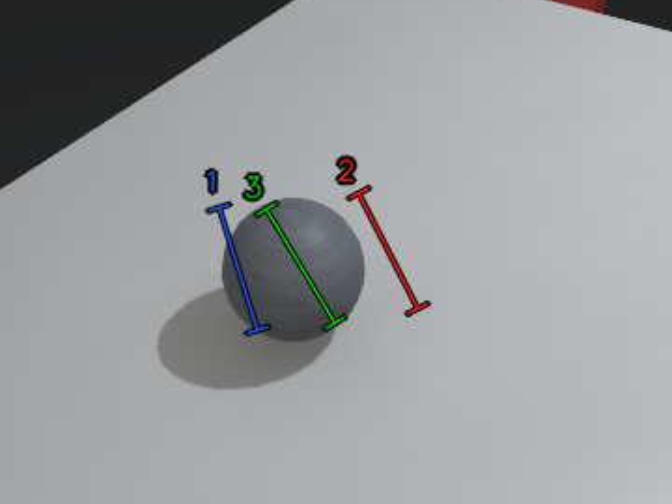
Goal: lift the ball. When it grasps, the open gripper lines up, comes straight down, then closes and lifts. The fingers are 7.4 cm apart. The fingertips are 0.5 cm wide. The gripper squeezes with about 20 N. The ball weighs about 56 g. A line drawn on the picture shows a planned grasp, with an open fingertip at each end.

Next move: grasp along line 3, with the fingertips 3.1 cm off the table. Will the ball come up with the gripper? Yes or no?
Yes
